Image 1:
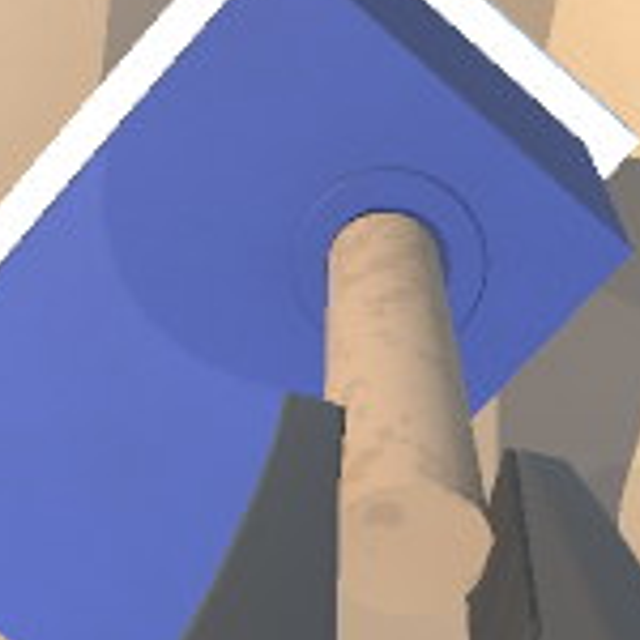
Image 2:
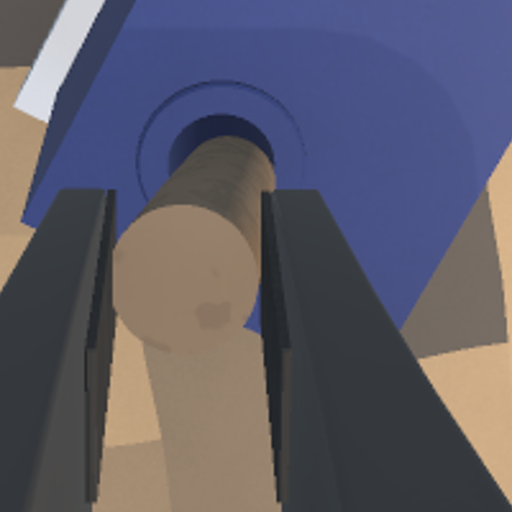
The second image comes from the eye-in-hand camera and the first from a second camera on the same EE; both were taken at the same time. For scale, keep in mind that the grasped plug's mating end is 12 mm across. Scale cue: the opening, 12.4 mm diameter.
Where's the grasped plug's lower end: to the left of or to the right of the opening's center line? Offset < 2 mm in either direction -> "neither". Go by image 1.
neither
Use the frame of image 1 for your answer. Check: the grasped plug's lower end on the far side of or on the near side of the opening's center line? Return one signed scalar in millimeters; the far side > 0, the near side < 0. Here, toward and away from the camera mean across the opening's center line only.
-1
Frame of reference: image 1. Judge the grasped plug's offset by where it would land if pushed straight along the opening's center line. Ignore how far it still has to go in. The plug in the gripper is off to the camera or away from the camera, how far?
To the camera, 1 mm.
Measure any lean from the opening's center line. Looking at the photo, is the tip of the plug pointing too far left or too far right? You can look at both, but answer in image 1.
It's pointing too far left.
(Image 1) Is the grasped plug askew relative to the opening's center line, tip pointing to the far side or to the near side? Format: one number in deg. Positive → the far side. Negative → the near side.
-12
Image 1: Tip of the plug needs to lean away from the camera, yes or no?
Yes
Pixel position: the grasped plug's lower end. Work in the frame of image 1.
(383, 261)
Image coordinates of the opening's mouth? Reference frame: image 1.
(389, 266)
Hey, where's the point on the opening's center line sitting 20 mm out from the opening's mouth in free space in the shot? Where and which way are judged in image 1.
(386, 331)
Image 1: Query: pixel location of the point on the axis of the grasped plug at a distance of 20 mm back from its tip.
(393, 371)
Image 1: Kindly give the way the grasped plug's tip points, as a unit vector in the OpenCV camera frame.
[-0.07, -0.43, 0.90]
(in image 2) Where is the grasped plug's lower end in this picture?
(228, 182)
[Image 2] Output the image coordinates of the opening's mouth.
(221, 165)
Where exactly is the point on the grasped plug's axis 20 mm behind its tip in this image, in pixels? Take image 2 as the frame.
(211, 218)
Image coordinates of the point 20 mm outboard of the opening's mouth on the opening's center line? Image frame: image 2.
(224, 234)
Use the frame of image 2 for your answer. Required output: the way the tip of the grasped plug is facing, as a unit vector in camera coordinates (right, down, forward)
[0.09, -0.03, 1.00]
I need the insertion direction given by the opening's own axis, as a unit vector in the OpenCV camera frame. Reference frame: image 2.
[-0.02, -0.22, 0.97]
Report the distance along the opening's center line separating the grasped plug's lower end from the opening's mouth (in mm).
3 mm
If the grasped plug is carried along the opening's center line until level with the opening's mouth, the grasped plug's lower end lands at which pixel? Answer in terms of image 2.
(227, 174)
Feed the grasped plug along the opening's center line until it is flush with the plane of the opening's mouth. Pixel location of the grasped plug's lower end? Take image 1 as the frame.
(384, 253)
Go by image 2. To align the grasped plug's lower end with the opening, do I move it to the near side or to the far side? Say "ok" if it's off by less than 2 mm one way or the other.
ok
